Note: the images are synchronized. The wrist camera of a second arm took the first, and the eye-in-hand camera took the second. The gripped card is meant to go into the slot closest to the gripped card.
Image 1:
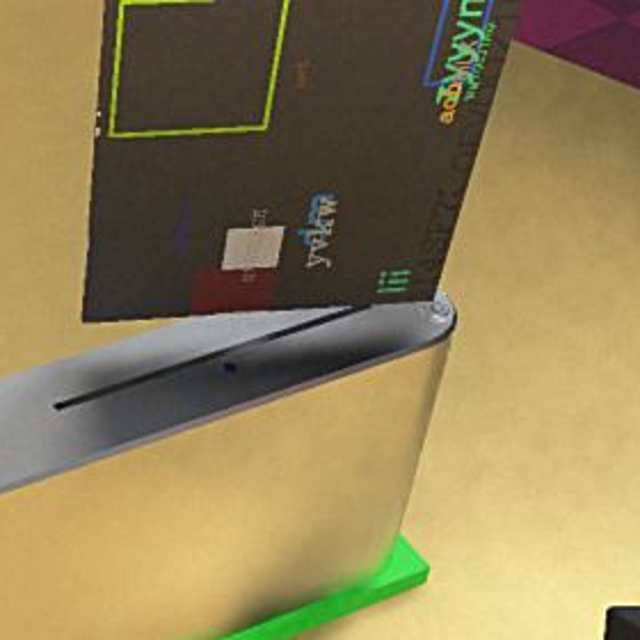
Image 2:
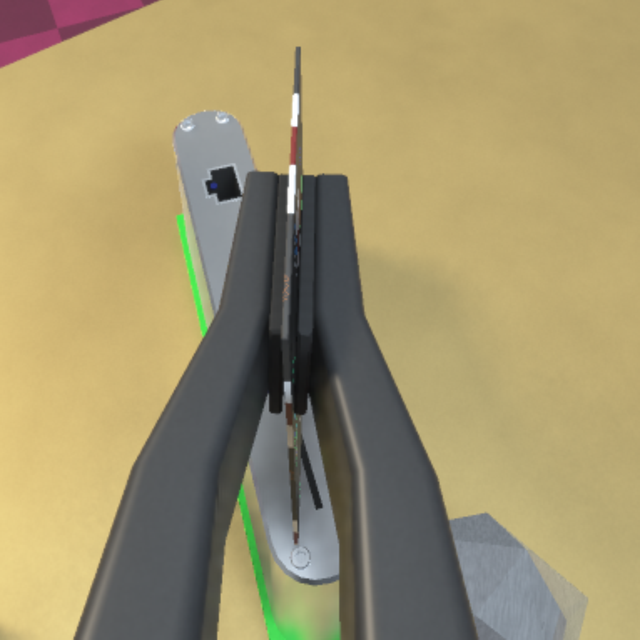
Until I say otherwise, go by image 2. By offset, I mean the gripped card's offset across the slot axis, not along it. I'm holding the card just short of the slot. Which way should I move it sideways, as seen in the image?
Left.

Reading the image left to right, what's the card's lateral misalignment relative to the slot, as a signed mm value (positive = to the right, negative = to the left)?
+4 mm

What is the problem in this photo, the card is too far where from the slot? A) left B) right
B

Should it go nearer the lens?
No

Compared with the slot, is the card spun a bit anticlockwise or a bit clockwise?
clockwise

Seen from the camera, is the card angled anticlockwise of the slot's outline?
No

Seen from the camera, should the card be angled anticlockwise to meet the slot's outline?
Yes
